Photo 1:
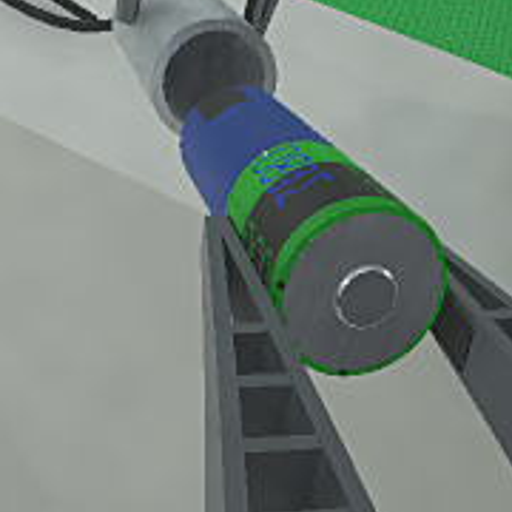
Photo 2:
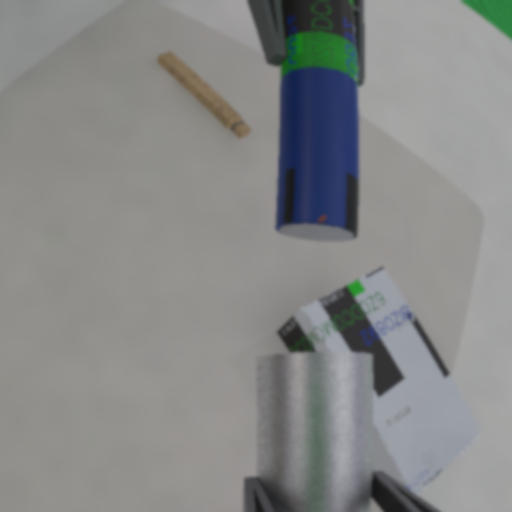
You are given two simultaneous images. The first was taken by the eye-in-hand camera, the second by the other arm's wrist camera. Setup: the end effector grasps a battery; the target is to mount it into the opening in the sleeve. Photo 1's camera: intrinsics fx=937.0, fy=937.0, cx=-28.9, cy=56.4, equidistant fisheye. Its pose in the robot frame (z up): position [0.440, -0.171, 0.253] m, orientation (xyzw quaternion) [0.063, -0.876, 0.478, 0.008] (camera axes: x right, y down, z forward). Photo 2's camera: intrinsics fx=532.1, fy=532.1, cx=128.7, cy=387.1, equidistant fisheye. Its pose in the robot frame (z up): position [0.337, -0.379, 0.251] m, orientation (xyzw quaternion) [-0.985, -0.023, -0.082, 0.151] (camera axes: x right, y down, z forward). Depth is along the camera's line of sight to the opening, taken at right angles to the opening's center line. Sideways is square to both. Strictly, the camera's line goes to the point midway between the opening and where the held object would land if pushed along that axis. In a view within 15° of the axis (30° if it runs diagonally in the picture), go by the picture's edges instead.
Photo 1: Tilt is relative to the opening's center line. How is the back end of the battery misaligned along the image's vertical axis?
Tilted up
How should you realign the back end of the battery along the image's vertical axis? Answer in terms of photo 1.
Tilt it down
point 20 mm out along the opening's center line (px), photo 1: (239, 114)
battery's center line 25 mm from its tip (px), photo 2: (319, 140)
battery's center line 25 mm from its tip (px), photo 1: (269, 180)
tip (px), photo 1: (236, 141)
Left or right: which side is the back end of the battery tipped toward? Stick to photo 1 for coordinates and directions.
Left
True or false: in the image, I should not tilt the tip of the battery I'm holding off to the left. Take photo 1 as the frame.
False
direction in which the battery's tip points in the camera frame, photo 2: [-0.09, 0.99, 0.10]
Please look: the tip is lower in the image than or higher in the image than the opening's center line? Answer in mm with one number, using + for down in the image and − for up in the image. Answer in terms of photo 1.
1.3
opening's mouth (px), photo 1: (214, 81)
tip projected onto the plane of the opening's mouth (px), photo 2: (323, 357)
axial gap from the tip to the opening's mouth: 30.8 mm
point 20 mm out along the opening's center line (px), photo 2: (310, 273)
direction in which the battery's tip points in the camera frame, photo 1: [0.06, -0.15, 0.99]
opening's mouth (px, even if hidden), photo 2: (314, 356)
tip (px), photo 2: (316, 233)
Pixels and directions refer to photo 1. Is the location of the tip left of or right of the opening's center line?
left
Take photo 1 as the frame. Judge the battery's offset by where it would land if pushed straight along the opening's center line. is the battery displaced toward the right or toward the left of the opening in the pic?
toward the left
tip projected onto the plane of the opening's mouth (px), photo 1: (198, 87)
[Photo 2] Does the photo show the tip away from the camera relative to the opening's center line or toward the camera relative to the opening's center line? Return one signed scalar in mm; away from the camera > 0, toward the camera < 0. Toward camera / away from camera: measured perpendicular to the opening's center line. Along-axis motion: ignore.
3.1
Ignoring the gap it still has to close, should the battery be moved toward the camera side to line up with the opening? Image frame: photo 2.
Yes
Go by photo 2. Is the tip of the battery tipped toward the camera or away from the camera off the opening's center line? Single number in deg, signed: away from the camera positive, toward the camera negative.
4
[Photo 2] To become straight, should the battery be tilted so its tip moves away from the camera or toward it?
It should be tilted so its tip moves toward the camera.
